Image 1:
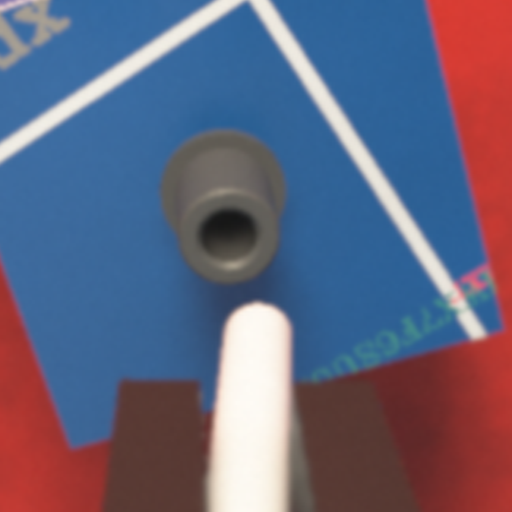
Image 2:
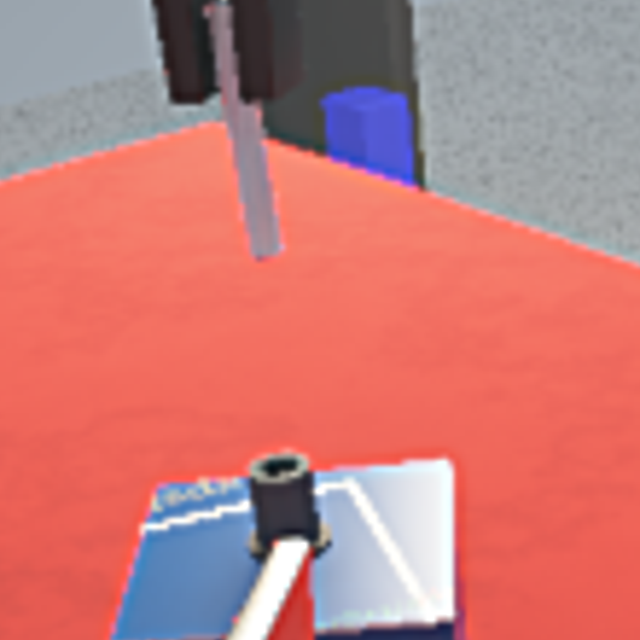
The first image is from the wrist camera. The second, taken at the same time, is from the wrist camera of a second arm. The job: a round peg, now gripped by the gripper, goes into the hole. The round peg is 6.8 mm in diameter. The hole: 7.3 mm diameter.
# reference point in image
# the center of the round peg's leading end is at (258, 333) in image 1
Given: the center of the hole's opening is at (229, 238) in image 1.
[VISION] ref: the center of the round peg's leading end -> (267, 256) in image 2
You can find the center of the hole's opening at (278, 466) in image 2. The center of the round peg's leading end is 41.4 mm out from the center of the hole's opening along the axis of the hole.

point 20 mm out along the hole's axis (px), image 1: (238, 303)
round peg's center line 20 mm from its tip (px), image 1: (253, 411)
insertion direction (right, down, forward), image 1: [0.00, -0.43, 0.90]
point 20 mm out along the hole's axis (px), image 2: (265, 373)
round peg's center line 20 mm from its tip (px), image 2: (249, 154)
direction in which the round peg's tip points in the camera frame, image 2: [0.11, 0.91, 0.40]
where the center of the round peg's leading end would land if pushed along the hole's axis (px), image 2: (293, 452)
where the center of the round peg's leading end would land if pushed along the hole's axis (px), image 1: (236, 192)

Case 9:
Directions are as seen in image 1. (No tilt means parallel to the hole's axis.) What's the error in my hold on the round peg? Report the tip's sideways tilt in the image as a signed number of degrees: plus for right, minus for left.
5°

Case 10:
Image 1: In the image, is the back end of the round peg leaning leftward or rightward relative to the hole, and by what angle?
Leftward, 5°

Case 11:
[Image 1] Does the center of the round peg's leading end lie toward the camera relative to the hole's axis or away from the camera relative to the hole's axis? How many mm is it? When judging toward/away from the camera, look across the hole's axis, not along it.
toward, 6.1 mm

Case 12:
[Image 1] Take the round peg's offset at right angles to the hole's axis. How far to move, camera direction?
6.1 mm away from the camera.

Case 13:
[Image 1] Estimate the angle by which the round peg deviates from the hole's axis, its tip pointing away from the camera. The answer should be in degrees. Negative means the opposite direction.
5

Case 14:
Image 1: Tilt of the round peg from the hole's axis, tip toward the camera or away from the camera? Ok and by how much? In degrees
away, 5°

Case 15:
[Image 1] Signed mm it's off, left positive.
-1.7 mm

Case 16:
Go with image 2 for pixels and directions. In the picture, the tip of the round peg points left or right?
right
